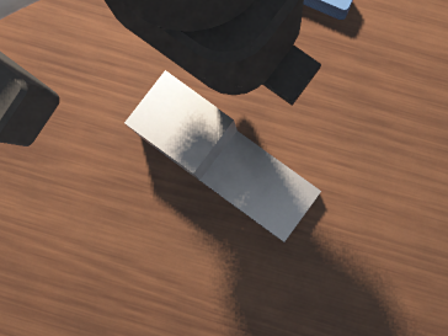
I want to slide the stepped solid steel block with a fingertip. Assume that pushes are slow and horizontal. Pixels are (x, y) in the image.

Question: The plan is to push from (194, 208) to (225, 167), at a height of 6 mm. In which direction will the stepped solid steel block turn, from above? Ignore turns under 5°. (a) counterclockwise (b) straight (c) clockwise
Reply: a

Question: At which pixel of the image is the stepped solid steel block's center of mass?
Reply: (205, 144)

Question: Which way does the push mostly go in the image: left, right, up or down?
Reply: up
